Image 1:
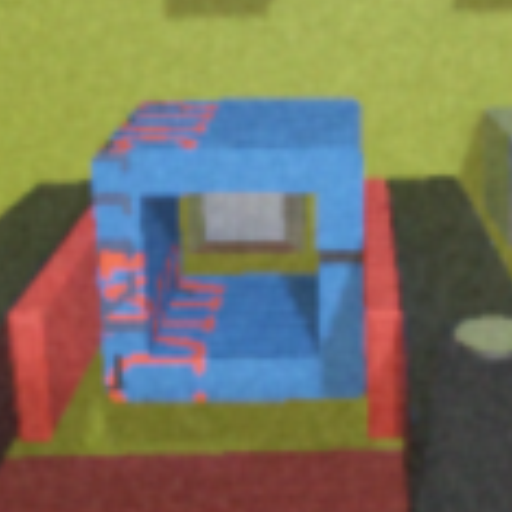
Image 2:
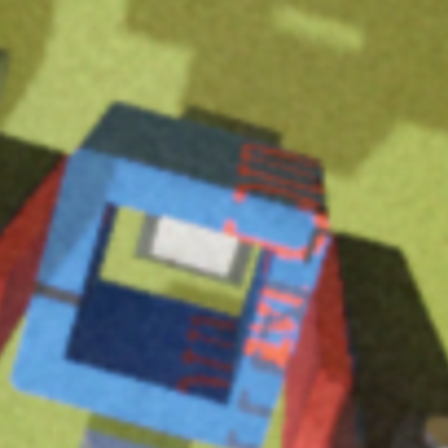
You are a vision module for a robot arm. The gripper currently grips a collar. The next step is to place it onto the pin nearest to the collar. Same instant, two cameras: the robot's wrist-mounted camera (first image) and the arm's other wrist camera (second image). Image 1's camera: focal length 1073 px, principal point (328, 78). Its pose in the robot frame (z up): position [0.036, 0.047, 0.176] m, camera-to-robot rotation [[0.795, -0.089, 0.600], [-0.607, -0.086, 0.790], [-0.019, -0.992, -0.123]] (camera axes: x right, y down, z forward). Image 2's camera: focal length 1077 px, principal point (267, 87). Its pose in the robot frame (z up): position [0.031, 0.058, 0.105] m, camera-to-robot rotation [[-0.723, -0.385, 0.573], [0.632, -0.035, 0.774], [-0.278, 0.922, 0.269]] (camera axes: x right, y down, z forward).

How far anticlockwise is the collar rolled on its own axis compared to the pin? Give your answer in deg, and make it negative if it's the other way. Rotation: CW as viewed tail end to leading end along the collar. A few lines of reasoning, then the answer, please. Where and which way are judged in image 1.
Across its leading end, its midline runs from (142, 207) to (361, 204)
Matched to the pin, that would run from (142, 207) to (361, 204)
So it's rolled about 0°
Answer: 0

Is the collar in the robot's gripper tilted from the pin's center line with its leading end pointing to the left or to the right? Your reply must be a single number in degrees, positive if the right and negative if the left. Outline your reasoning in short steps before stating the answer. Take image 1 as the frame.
Leading end at (251, 205)
10 mm back along its center line: (242, 239)
If it were straight, that would be at (245, 231)
The difference has a component of 3.1 px to the left
At about 10.76 px/mm, that's 3.1 / 10.76 = 0.3 mm
Its tail end leans asin(0.3 / 10) = 2° that way, so its leading end points to the right
Answer: 2

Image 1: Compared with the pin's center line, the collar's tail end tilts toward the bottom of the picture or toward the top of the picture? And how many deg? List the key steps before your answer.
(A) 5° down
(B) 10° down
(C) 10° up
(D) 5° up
Leading end at (251, 205)
10 mm back along its center line: (242, 239)
If it were straight, that would be at (245, 231)
The difference has a component of 8.0 px toward the bottom of the picture
At about 10.48 px/mm, that's 8.0 / 10.48 = 0.8 mm
Its tail end leans asin(0.8 / 10) = 5° that way, so its leading end points toward the top of the picture
Answer: A

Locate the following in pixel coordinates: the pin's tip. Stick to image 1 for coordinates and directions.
(243, 202)

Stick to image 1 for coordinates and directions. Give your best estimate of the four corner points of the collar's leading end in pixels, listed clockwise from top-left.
(136, 100), (360, 96), (363, 307), (148, 309)

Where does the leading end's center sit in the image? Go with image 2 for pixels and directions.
(189, 231)

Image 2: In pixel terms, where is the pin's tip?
(199, 229)

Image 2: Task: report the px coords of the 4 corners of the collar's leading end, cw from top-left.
(111, 97), (326, 159), (263, 358), (56, 300)

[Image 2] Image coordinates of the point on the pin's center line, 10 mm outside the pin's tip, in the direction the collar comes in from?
(185, 270)

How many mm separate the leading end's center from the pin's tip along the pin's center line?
1.3 mm

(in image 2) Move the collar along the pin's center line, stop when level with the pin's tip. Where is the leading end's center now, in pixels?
(191, 226)

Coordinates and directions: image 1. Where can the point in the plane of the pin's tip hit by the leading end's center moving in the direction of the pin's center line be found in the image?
(252, 202)

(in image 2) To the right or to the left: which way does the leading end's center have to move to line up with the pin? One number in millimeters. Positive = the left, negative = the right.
-0.9
